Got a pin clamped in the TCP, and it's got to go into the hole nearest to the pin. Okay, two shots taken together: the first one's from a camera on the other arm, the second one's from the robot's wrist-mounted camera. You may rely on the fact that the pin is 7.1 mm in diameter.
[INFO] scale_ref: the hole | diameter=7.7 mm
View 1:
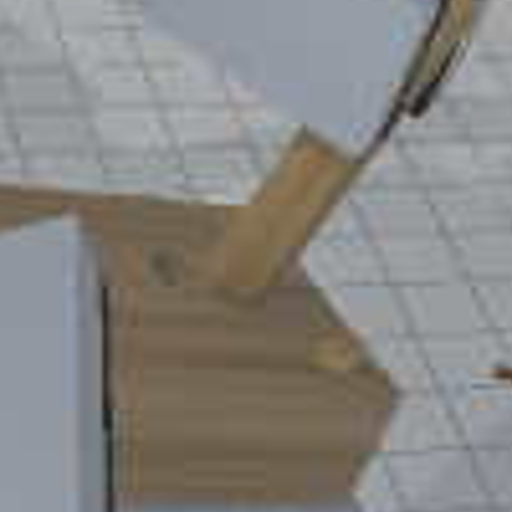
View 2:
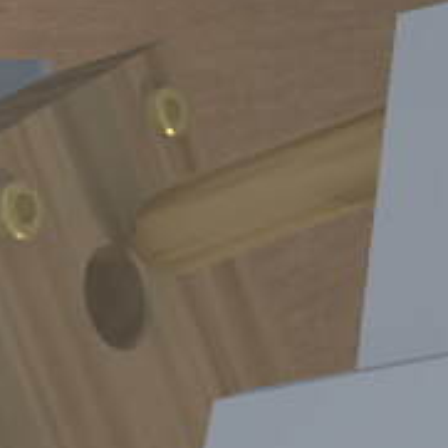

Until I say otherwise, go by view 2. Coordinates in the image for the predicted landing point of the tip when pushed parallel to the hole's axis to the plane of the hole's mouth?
(133, 244)
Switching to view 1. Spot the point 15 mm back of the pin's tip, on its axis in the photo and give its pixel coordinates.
(303, 189)
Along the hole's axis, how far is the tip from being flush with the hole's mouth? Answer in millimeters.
0 mm
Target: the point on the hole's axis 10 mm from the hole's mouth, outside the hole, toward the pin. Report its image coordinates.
(224, 188)
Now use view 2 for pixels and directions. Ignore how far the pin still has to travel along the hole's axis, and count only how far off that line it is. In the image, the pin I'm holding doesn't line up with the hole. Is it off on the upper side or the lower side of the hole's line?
upper
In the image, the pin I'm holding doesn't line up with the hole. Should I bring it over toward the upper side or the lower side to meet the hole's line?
lower
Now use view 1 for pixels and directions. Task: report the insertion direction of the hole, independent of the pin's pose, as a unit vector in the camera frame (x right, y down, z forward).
[-0.34, 0.83, 0.45]
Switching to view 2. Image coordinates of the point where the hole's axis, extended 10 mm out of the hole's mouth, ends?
(229, 265)
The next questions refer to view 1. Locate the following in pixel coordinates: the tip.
(225, 293)
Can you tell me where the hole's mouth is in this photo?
(187, 271)
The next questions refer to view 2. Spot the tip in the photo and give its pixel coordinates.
(136, 244)
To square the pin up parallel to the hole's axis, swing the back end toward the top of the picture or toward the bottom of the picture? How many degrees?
Down, 6°
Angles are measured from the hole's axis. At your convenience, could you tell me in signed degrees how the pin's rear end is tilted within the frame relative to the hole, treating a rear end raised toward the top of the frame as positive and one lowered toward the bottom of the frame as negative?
+6°
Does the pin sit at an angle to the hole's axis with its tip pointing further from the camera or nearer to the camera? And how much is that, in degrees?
Nearer, 11°
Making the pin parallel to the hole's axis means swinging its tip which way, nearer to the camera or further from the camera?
Further
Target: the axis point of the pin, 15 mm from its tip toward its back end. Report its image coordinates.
(309, 177)
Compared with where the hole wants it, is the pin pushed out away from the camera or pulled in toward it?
Pushed out
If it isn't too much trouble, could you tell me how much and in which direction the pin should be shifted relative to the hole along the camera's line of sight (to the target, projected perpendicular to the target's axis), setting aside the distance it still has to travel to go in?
3 mm toward the camera
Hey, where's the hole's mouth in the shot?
(119, 294)
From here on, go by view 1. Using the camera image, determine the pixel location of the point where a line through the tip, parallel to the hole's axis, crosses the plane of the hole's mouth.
(224, 295)
